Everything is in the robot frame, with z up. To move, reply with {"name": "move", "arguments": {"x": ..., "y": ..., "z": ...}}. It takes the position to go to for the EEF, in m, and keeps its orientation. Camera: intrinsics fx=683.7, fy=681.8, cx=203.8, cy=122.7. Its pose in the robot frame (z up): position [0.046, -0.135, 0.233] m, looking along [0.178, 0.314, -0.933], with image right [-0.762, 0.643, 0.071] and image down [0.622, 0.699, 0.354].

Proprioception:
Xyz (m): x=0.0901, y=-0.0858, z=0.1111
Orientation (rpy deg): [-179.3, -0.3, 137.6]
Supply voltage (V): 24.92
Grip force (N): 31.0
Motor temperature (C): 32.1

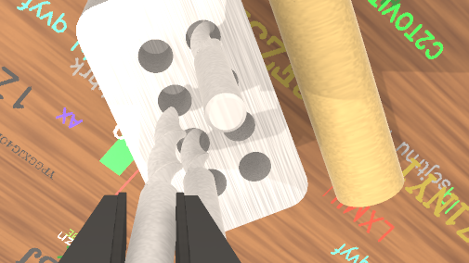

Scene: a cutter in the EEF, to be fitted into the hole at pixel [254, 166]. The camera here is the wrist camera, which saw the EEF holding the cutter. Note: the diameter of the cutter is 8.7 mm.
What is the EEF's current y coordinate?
-0.0858 m

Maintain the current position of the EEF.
{"name": "move", "arguments": {"x": 0.0901, "y": -0.0858, "z": 0.1111}}
